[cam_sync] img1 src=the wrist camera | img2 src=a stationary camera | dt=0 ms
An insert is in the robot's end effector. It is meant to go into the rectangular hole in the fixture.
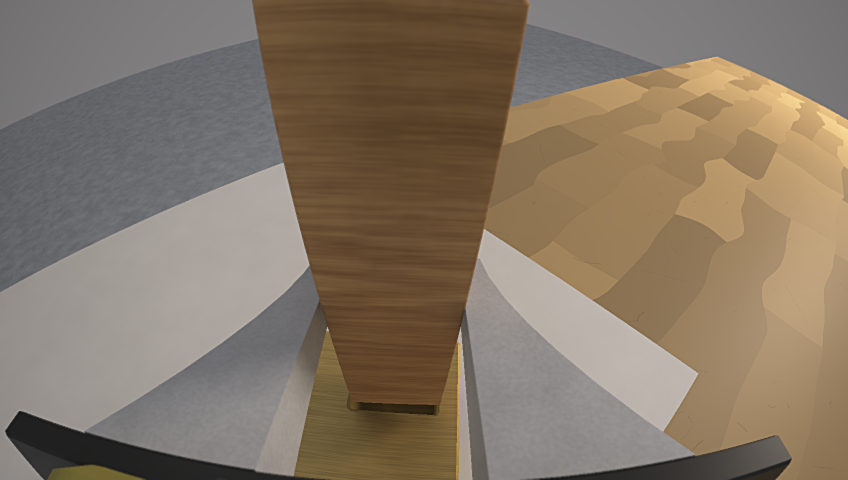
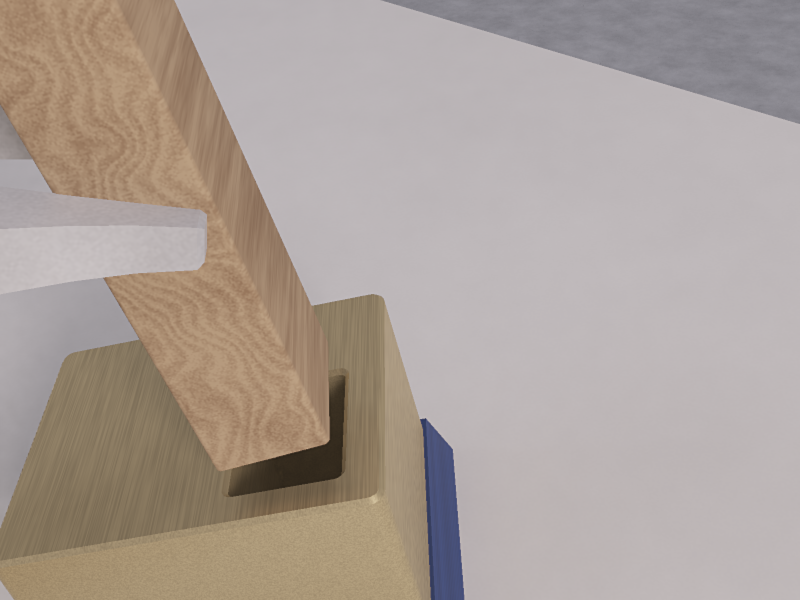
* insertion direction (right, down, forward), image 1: [-0.02, 0.68, 0.73]
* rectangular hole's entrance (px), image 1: (395, 382)
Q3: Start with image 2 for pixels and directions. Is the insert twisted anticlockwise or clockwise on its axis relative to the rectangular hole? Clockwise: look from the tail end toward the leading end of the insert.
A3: anticlockwise
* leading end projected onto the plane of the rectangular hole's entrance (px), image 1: (397, 382)
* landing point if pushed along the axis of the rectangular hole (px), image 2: (287, 432)
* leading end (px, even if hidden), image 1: (397, 373)
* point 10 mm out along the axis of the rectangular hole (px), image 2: (273, 392)
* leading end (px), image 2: (276, 405)
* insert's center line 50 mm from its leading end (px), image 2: (169, 198)
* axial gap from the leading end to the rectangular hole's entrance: 7.6 mm
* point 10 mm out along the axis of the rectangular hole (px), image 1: (393, 370)
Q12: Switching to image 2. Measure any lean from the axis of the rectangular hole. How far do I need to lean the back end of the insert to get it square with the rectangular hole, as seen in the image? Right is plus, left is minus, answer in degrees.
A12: 4°
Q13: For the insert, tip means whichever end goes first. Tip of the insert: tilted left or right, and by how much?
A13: Right by 4°
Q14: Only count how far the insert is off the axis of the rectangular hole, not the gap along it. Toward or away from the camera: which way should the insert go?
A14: Away from the camera
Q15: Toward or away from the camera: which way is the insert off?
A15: Toward the camera
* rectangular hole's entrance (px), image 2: (288, 429)
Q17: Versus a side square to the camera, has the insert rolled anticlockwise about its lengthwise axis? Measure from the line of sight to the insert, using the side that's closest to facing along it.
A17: no
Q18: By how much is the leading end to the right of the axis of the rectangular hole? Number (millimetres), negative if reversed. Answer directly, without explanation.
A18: -0.4
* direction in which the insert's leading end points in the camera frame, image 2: [0.29, 0.75, 0.60]
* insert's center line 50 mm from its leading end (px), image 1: (395, 297)
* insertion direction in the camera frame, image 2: [0.23, 0.78, 0.58]
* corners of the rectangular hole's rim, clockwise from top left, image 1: (357, 351), (438, 357), (436, 414), (348, 407)
